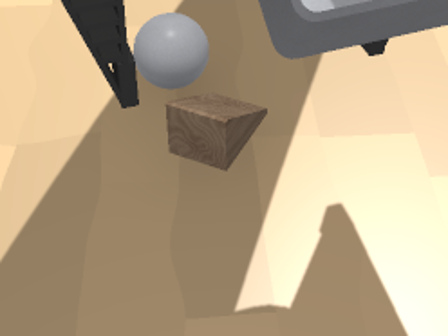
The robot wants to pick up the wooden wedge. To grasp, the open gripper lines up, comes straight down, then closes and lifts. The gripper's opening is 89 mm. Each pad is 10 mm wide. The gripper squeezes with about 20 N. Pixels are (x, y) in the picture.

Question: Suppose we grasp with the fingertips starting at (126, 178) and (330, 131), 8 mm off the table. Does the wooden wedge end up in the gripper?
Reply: No
